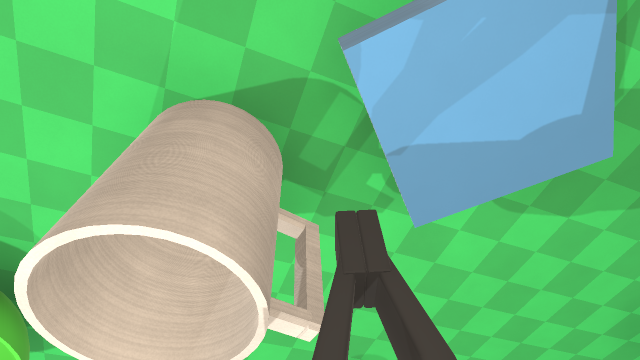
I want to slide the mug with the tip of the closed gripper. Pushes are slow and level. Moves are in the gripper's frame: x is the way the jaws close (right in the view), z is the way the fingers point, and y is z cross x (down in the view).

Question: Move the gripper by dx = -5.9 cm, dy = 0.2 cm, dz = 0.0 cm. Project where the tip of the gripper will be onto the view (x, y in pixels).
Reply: (219, 240)

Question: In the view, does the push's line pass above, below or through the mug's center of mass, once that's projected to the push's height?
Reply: Through it

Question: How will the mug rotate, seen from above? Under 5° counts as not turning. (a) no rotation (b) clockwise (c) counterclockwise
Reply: a
